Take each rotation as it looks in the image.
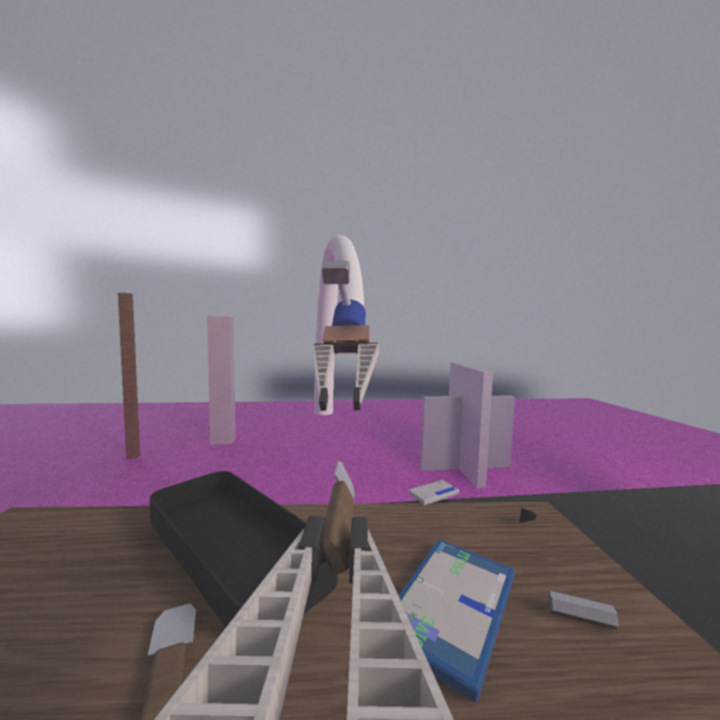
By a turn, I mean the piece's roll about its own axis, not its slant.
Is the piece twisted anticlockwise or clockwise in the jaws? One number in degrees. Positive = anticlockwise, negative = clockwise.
27

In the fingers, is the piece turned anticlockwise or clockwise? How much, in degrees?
anticlockwise, 27 degrees
